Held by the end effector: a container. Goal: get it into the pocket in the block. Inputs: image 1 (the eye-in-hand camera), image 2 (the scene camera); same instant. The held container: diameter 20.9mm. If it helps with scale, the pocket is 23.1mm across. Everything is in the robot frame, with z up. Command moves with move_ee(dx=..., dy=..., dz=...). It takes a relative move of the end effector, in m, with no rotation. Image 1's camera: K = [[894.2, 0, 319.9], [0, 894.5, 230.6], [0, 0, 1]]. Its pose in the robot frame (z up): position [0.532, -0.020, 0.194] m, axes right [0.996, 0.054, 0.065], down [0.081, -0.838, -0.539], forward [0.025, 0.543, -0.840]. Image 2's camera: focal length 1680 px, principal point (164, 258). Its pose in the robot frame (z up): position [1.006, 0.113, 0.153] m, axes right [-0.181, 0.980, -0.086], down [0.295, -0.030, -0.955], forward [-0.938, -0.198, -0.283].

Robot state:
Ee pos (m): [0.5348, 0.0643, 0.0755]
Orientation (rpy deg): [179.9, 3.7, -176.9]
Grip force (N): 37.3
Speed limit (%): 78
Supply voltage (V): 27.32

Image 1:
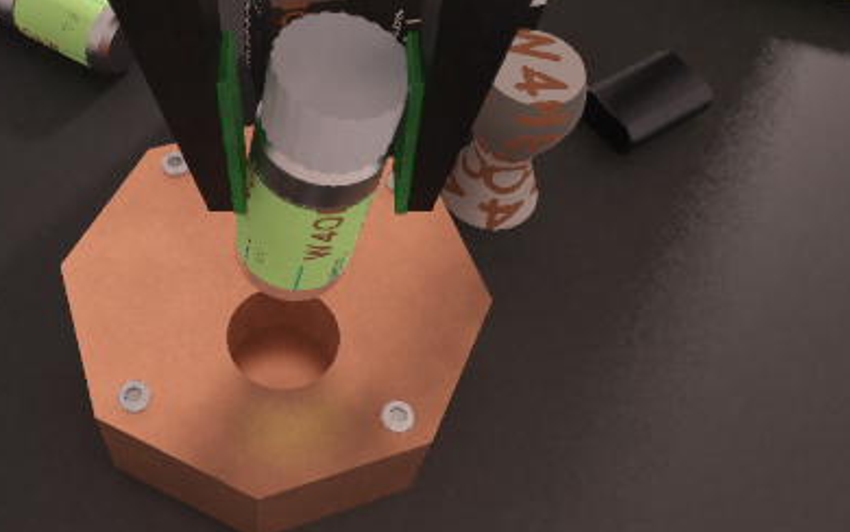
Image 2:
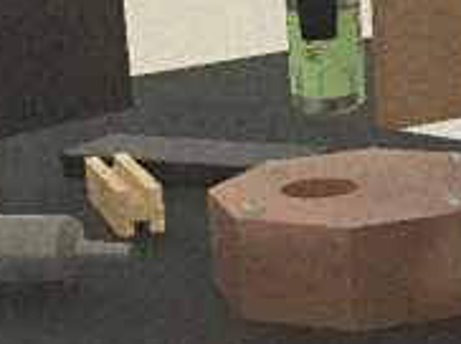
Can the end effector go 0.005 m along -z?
move_ee(dx=0.0000, dy=0.0000, dz=-0.0050)
